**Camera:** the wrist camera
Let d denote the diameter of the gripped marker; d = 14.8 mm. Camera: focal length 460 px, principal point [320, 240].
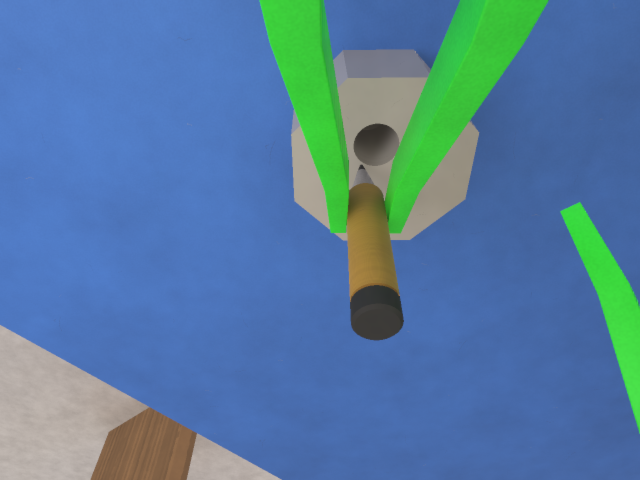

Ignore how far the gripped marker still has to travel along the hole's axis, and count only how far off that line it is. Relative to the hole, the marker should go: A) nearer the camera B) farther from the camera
A

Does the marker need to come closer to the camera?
Yes.

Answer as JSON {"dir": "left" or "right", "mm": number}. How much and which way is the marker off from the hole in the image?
{"dir": "left", "mm": 8}

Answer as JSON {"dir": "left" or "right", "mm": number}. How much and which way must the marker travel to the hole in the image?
{"dir": "right", "mm": 8}

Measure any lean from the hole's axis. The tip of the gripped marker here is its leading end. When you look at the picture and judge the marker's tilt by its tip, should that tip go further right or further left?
The tip should go further left.

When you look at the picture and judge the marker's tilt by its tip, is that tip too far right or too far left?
The tip is too far right.
